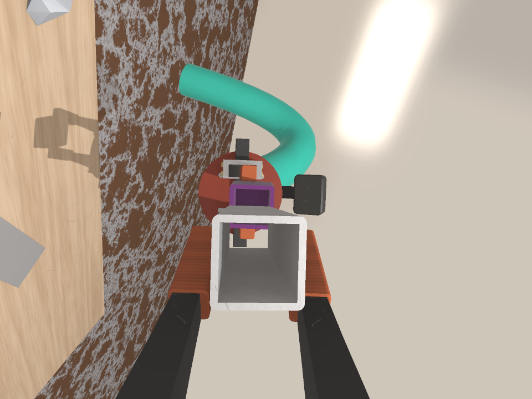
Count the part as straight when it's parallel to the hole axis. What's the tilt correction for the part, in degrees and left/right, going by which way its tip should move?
3° right

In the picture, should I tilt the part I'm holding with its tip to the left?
No

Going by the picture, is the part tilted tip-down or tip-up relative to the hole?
tip-down

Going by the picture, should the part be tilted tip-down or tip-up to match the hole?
tip-up
